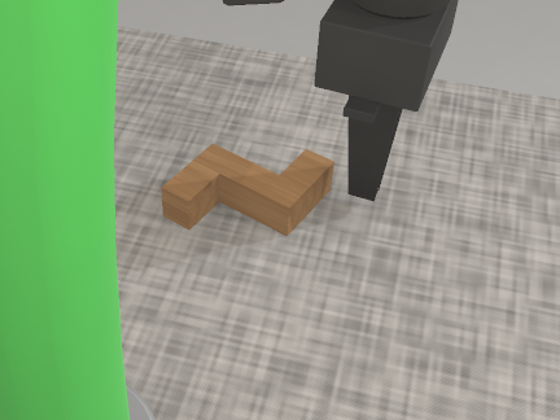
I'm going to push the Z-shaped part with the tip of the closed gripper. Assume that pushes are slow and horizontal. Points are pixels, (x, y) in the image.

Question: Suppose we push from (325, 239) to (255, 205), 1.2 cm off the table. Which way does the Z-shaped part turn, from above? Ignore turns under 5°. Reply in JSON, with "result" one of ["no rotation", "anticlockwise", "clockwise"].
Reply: {"result": "clockwise"}
